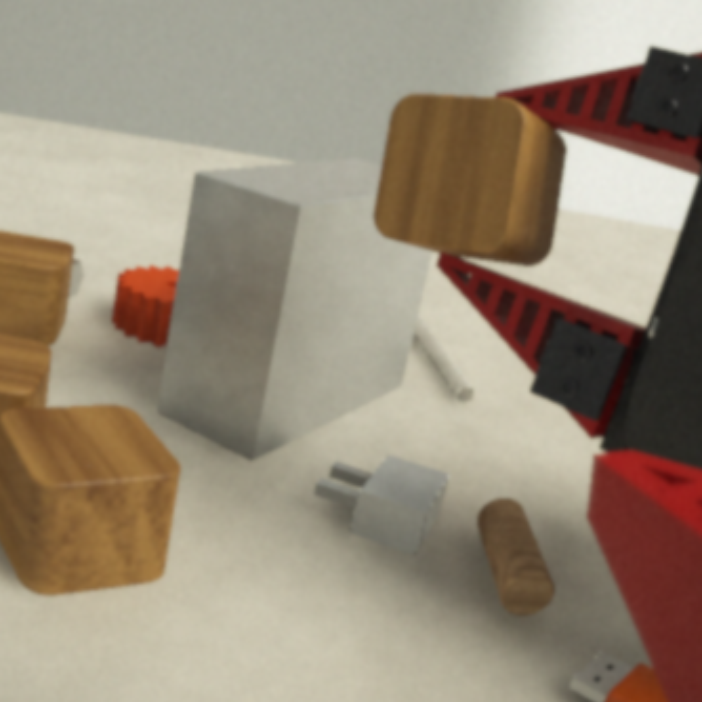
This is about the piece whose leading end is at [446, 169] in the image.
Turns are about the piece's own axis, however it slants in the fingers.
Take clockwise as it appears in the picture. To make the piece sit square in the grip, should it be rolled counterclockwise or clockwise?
Clockwise
